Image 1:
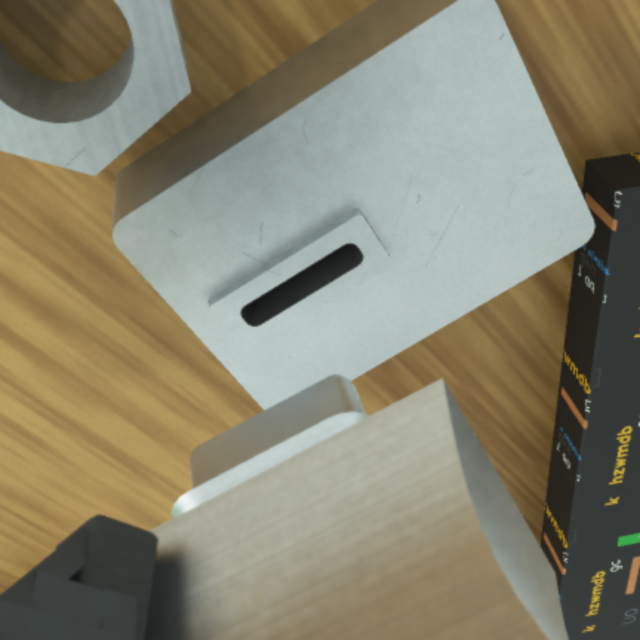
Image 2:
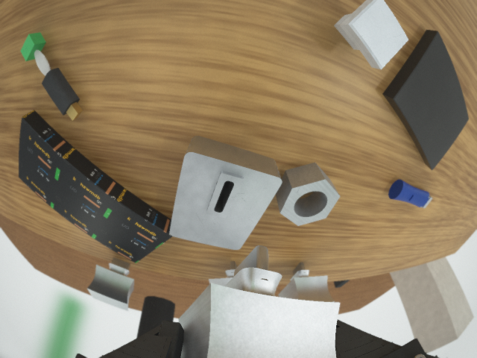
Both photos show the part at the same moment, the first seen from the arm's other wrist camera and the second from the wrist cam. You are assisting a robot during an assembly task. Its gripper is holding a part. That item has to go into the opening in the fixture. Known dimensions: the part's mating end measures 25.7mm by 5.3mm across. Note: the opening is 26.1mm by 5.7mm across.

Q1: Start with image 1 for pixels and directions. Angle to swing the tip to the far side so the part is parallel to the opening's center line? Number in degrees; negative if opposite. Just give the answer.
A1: 5.0

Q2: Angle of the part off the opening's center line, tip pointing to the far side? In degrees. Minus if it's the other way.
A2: -5.0
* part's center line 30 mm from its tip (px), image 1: [319, 610]
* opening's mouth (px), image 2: [223, 197]

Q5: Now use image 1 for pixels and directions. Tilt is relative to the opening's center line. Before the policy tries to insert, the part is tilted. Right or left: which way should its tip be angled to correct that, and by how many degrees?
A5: Right, 1.9 degrees

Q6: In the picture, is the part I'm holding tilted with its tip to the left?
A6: Yes
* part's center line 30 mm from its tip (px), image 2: [246, 327]
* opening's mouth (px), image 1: [301, 285]
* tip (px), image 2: [249, 260]

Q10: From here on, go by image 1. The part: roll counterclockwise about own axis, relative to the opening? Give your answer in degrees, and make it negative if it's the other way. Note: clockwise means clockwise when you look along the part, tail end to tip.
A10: -3.5

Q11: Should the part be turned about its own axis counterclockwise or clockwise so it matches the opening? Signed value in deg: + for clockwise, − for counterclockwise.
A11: -3.5
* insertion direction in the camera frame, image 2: [-0.02, -0.59, 0.81]
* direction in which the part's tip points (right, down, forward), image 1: [-0.23, -0.60, 0.77]

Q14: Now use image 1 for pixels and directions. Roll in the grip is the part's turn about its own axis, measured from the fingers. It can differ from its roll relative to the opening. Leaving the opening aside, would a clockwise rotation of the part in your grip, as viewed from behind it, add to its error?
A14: Yes
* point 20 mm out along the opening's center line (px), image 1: [320, 348]
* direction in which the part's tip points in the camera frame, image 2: [0.07, -0.57, 0.82]
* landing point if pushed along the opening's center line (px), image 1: [239, 261]
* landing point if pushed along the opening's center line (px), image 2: [245, 194]

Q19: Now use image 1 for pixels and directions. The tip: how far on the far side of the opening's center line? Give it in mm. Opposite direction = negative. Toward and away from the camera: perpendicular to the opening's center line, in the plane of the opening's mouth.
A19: -8

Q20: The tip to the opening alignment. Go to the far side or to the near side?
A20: far side
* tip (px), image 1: [271, 421]

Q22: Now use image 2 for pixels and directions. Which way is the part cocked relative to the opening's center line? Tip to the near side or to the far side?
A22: far side
